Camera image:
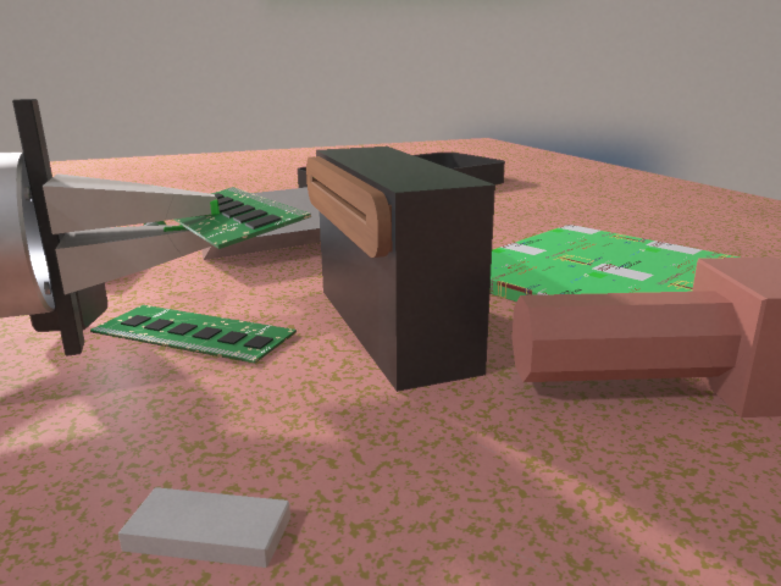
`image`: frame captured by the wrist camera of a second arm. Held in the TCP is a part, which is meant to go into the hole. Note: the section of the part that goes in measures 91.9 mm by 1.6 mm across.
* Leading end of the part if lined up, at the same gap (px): (266, 201)
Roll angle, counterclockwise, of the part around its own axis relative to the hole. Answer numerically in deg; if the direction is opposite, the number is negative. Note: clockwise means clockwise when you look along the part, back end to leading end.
2
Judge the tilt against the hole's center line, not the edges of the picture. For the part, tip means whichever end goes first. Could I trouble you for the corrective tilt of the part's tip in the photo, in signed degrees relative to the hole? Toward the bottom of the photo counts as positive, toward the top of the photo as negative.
+13°
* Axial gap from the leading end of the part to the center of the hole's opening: 29.6 mm
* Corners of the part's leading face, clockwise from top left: (234, 187), (308, 212), (309, 216), (235, 190)
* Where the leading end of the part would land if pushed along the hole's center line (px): (335, 194)
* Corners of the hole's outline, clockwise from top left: (311, 176), (364, 215), (364, 222), (311, 181)
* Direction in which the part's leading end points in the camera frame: [0.83, -0.36, 0.42]
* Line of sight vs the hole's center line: 76°
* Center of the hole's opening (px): (334, 196)
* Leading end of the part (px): (266, 199)
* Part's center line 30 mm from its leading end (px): (197, 222)
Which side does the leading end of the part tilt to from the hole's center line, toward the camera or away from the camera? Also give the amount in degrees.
Away, 9°
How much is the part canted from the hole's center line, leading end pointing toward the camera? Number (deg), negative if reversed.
-9
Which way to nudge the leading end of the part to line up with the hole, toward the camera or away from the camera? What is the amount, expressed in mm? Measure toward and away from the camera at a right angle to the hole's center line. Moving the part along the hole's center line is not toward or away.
Hard to tell from this view: somewhere between 4.0 mm toward and 6.0 mm away. I'd look again from closer, or from another side.
